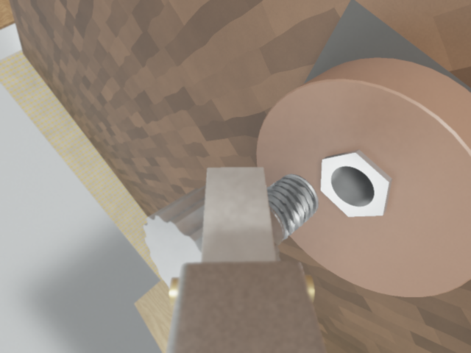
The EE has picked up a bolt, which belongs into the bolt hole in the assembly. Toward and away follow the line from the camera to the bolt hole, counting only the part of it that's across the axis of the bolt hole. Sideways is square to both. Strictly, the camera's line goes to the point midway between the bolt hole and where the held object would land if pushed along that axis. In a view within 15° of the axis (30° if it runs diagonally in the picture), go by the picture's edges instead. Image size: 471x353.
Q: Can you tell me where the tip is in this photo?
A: (299, 194)
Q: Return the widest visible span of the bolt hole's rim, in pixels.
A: 49
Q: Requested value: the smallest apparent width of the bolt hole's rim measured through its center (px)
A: 35
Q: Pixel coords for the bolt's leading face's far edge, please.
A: (289, 204)
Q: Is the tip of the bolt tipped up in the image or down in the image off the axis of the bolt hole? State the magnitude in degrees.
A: 2° down
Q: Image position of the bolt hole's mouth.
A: (351, 186)
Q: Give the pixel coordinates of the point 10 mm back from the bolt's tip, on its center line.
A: (284, 206)
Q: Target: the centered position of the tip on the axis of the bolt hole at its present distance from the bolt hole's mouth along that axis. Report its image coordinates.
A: (319, 219)
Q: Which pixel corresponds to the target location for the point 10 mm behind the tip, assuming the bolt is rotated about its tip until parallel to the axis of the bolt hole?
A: (284, 207)
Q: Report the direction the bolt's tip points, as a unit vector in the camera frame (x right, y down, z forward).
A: [0.70, -0.45, 0.55]
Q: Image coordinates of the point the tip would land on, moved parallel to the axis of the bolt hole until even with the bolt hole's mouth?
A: (333, 164)
